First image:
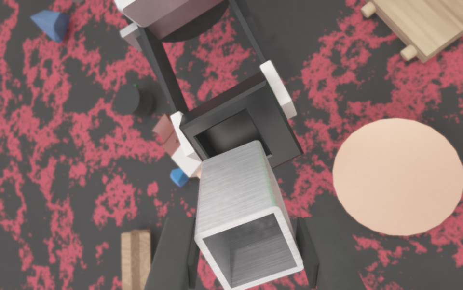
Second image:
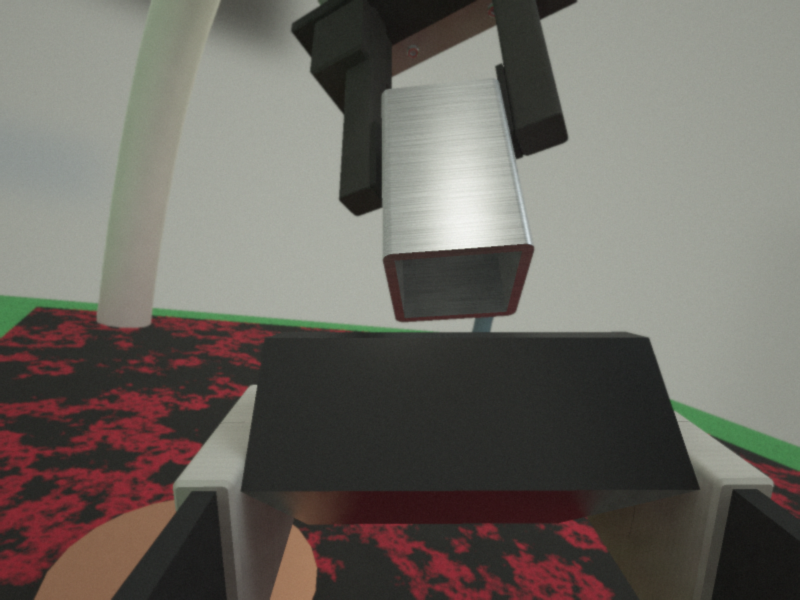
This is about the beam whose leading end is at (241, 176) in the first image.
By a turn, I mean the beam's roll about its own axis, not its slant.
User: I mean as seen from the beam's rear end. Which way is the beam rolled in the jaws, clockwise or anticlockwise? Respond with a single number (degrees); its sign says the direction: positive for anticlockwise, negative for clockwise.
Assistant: 23
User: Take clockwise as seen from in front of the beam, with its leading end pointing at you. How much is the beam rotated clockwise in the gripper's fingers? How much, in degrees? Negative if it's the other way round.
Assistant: 23
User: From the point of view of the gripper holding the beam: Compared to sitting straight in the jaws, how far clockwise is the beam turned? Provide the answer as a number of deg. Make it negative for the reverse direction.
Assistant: -23
